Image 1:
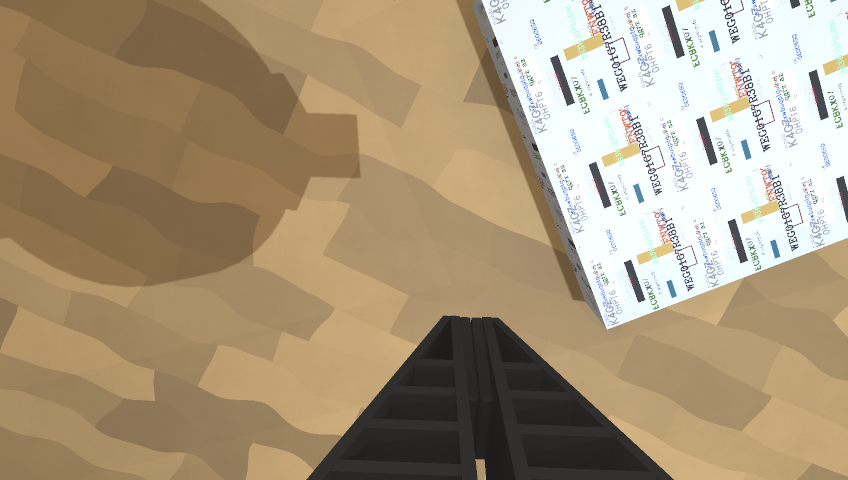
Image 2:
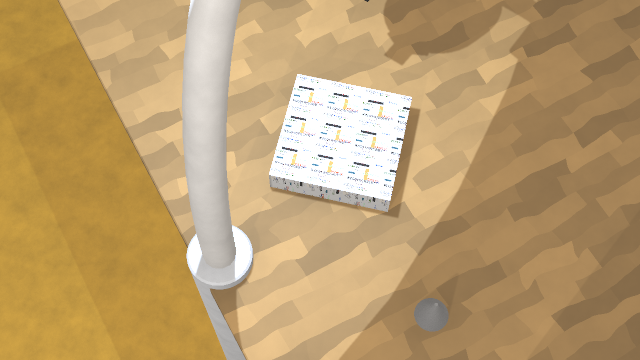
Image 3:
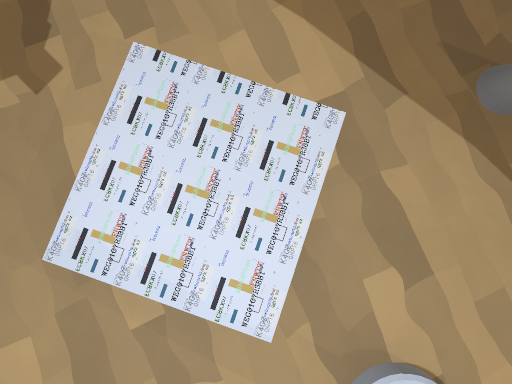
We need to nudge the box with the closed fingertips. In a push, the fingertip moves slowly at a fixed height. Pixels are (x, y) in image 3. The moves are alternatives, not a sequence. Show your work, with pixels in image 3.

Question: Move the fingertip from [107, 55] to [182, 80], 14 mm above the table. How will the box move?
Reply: Center of mass: [203, 187]
Looking along the push, its line passes 80 mm left of the center of mass.
Pushing on the left turns it clockwise.
Answer: It slides, and turns clockwise by about 15° (seen from above).

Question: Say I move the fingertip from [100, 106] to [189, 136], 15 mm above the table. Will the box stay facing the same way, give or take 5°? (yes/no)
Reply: Center of mass: [203, 187]
Looking along the push, its line passes 36 mm left of the center of mass.
Pushing on the left turns it clockwise.
Answer: no

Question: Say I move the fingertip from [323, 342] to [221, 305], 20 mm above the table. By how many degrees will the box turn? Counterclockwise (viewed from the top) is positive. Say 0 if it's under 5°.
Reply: Center of mass: [203, 187]
Looking along the push, its line passes 81 mm left of the center of mass.
Pushing on the left turns it clockwise.
Answer: -19
